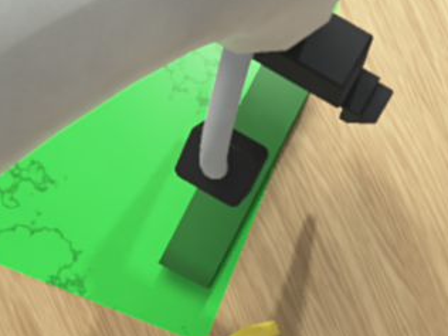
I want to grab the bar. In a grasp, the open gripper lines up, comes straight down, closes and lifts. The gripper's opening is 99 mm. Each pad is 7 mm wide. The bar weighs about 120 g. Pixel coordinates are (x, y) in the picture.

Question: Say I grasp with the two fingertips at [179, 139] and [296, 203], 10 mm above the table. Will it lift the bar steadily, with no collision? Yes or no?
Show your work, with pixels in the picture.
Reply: Way in: clear.
The fingers overlap it by 10 mm from their tips.
Width at the pads: 39 mm
Once gripped, the pads press on it head-on.
Weight: about 120 g
Center of mass: [235, 176], 4 mm horizontally from the middle of where it's gripped
The pads can hold that.
Answer: Yes
